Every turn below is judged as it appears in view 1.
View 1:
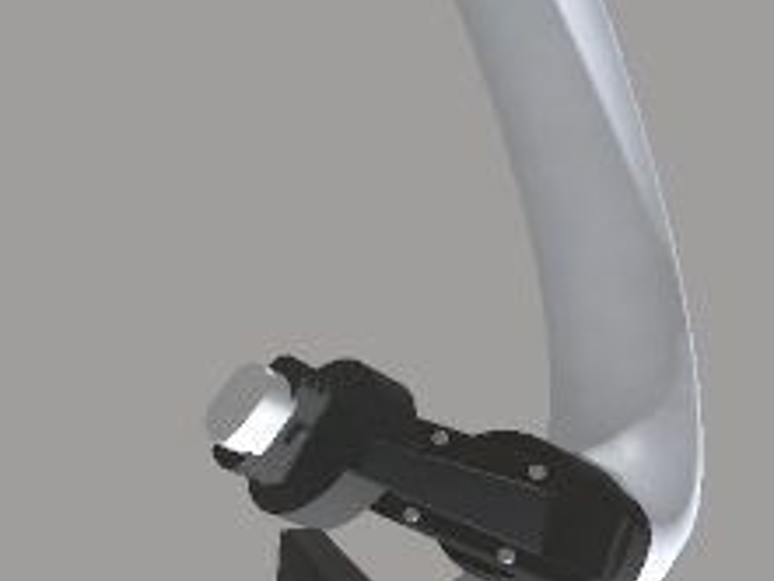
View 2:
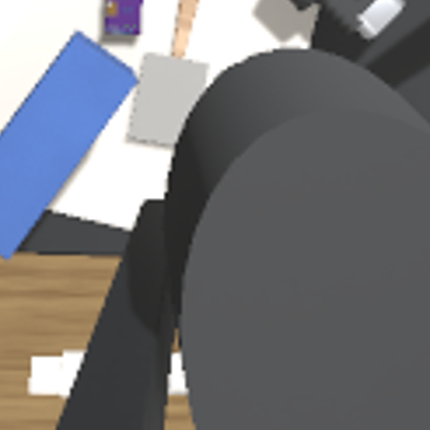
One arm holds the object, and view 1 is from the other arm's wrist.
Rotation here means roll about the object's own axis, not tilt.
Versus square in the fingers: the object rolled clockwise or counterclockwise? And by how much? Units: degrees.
18.9° clockwise
